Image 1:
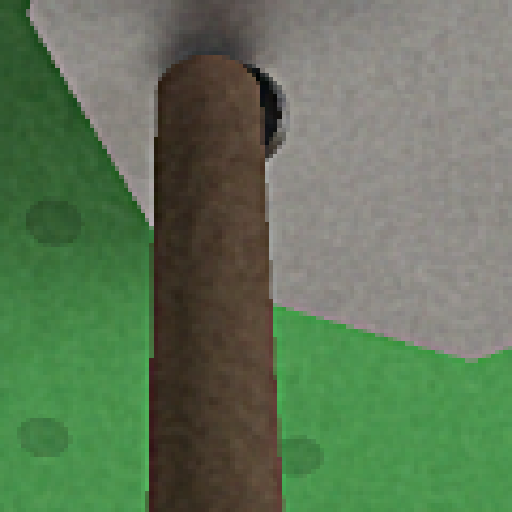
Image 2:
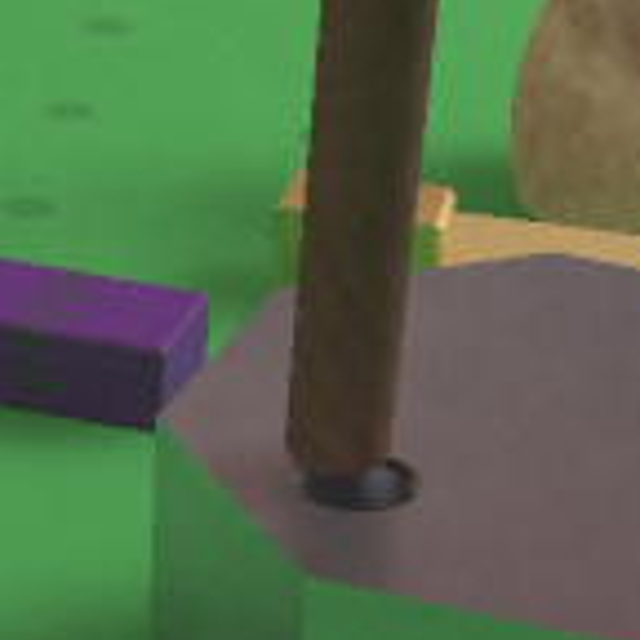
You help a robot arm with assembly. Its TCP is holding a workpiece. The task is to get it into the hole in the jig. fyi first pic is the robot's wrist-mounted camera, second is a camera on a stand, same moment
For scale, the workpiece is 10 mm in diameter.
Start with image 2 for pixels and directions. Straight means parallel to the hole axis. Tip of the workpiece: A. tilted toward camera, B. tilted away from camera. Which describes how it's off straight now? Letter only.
B
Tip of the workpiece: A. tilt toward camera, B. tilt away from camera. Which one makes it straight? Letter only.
A
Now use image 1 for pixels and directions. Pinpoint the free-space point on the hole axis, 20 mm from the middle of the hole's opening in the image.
x=226, y=227
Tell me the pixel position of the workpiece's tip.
x=207, y=88
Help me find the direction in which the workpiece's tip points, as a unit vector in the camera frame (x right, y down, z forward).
[-0.02, -0.65, 0.76]
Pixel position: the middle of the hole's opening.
x=226, y=117
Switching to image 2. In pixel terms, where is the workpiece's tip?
x=337, y=453
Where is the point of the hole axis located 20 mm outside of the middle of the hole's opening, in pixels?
x=368, y=285
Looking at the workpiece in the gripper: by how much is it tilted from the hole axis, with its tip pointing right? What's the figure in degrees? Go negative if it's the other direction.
-1
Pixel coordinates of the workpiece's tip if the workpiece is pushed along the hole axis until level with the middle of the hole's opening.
x=336, y=461
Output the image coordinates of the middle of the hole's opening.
x=355, y=481
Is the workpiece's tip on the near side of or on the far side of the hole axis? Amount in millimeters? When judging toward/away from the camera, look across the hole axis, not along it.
far side, 3.6 mm
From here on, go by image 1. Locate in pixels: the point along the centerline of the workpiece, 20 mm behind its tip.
x=210, y=233
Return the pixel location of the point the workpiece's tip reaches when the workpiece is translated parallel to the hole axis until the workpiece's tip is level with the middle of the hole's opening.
x=207, y=83
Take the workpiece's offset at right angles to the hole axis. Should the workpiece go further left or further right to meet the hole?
right
